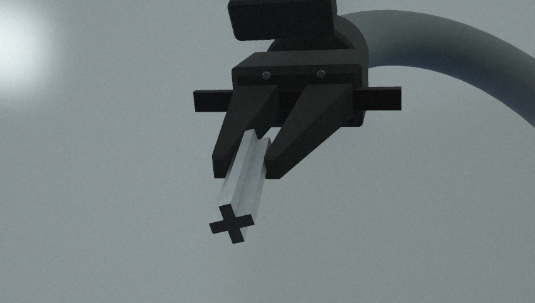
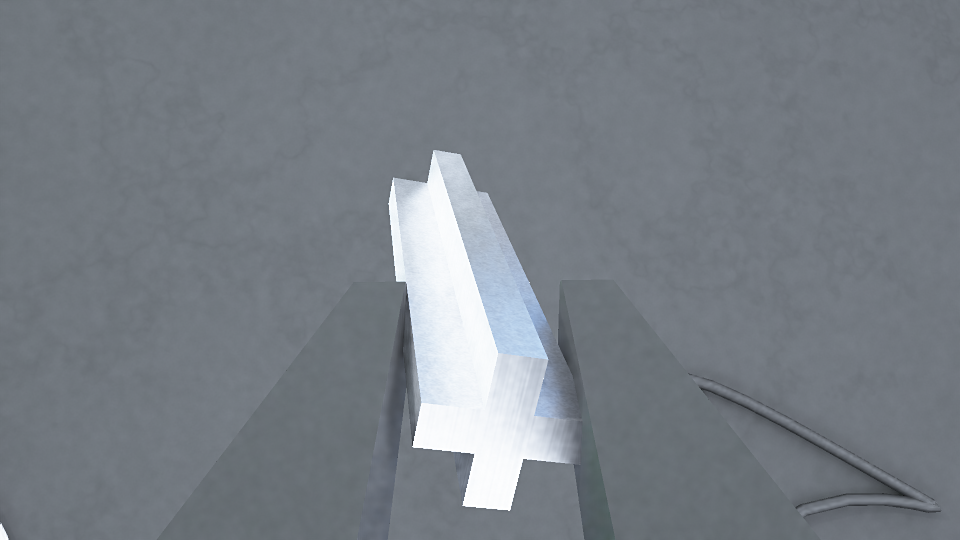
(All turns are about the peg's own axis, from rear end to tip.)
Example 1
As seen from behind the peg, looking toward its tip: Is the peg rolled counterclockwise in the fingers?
no
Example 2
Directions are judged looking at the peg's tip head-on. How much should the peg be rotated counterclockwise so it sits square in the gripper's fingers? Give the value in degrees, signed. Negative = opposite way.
-12
